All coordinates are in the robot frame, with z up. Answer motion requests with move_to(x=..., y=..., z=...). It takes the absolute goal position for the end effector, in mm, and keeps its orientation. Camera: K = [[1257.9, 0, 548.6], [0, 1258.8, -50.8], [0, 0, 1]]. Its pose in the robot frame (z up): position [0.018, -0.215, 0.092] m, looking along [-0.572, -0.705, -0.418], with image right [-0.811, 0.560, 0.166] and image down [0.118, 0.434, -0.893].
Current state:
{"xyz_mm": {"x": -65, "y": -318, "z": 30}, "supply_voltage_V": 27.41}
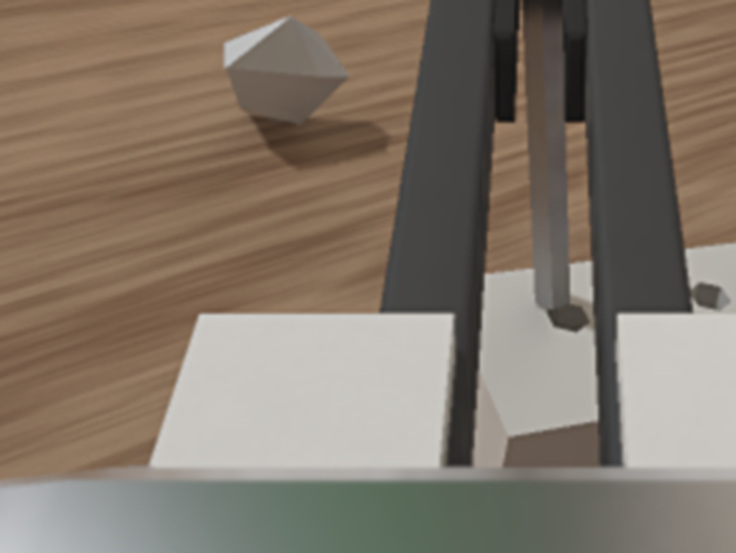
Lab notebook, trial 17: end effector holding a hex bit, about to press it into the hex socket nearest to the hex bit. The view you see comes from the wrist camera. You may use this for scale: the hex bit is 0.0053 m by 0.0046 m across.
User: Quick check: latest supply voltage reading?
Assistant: 27.41 V
